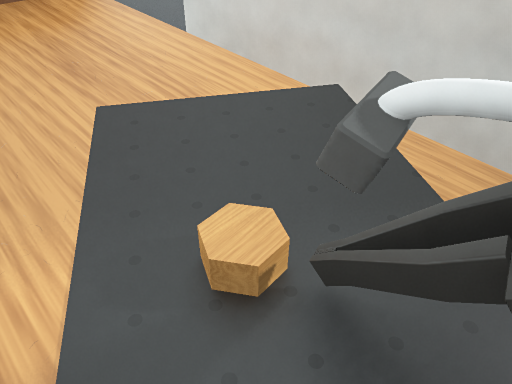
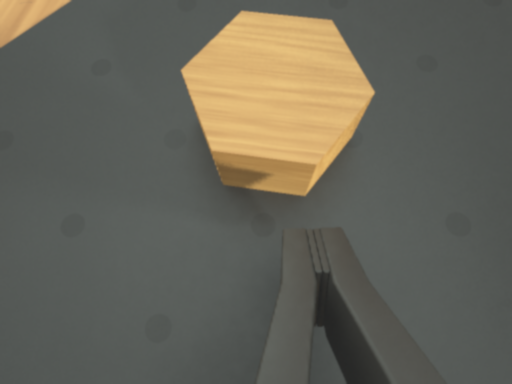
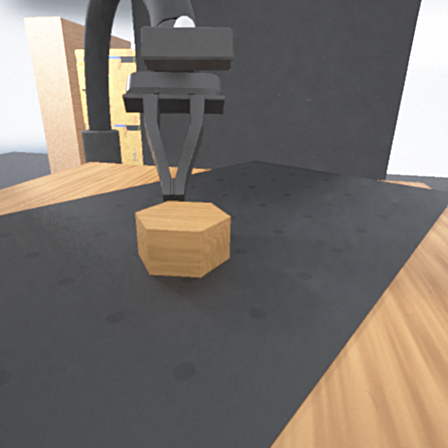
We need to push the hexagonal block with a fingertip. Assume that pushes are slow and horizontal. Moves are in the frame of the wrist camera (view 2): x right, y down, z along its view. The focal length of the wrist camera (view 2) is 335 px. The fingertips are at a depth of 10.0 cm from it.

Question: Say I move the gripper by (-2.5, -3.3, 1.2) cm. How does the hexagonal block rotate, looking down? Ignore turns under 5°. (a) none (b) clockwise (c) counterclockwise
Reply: b
